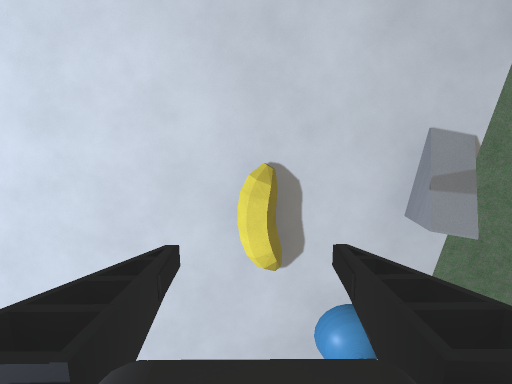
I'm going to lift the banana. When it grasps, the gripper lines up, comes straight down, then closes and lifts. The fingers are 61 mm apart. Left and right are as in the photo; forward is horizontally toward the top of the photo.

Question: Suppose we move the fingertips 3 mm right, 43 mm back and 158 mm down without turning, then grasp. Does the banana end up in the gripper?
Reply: Yes.

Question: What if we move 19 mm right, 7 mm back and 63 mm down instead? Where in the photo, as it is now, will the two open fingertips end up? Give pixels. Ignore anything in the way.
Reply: (236, 224) and (338, 224)

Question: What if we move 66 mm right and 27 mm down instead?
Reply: (329, 232) and (454, 231)
